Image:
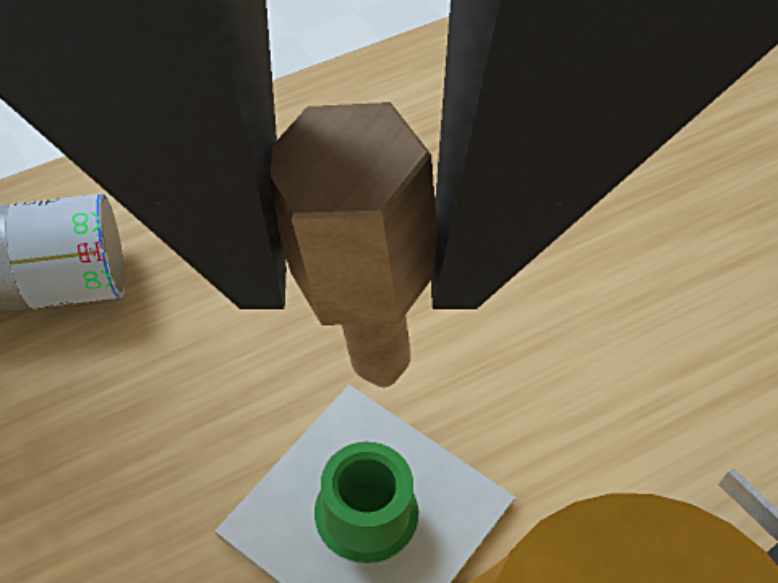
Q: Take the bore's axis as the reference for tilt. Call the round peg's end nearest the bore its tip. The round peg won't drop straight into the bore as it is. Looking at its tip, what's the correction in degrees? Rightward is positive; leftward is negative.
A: -7°
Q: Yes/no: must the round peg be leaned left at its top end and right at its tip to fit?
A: no
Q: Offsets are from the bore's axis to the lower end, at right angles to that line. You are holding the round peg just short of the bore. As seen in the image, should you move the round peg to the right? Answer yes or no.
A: No
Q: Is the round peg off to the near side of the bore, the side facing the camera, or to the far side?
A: far
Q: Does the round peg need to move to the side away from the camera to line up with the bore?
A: No
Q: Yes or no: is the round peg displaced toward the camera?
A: No
